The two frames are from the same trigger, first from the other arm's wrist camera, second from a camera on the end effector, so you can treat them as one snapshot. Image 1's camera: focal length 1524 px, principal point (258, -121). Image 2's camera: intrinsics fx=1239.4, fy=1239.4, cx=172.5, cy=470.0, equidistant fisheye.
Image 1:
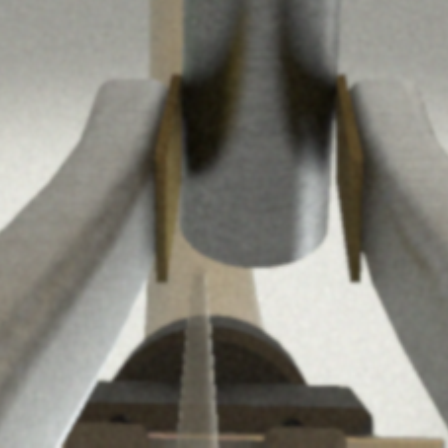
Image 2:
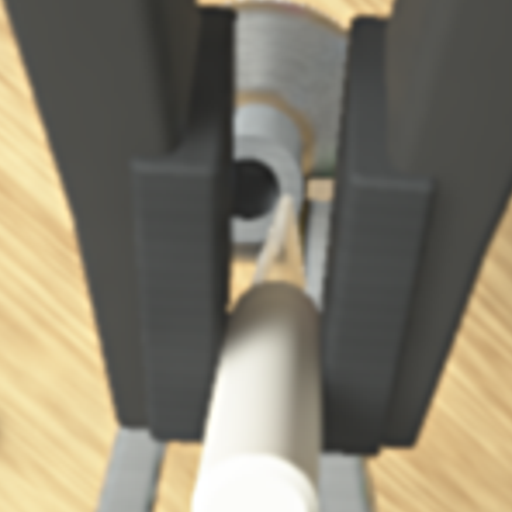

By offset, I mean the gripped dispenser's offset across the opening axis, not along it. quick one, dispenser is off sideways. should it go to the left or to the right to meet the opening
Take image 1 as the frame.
to the right

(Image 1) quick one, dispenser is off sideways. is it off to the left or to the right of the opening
to the left

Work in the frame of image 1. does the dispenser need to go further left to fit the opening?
no

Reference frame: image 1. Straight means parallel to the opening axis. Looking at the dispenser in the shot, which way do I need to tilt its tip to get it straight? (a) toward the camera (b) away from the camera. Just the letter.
a

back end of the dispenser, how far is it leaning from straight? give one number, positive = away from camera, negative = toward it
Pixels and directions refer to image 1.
-6°

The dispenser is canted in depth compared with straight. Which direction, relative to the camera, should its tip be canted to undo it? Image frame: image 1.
Toward the camera
